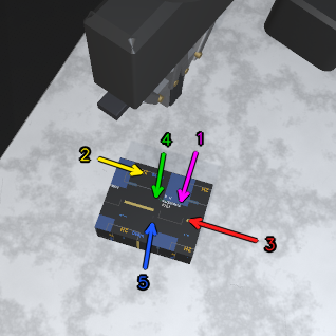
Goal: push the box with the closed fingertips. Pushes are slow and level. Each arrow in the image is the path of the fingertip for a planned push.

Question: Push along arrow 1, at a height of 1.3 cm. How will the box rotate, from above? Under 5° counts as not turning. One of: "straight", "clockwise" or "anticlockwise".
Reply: clockwise

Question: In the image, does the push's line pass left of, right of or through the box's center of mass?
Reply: Right of it

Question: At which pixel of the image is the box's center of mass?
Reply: (154, 210)

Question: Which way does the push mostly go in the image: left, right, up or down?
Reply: down

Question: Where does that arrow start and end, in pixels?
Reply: From (195, 153) to (181, 200)
